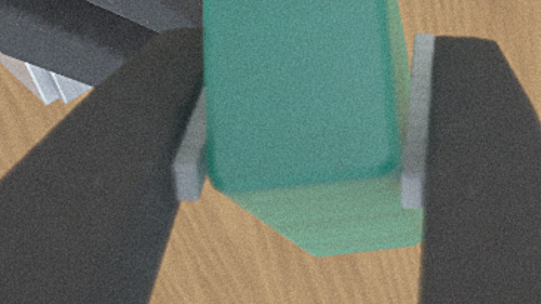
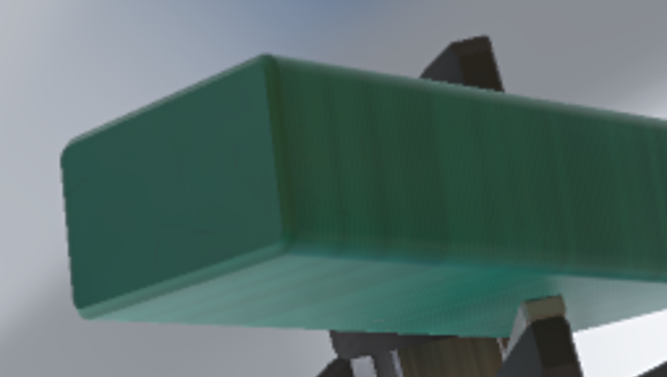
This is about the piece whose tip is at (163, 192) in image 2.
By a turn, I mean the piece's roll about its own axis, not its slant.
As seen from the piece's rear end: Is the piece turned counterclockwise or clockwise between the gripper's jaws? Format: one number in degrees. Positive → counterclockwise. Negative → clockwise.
+8
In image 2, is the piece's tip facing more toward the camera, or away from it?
toward
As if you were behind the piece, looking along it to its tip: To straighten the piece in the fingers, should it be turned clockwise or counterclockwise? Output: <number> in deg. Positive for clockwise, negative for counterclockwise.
+8
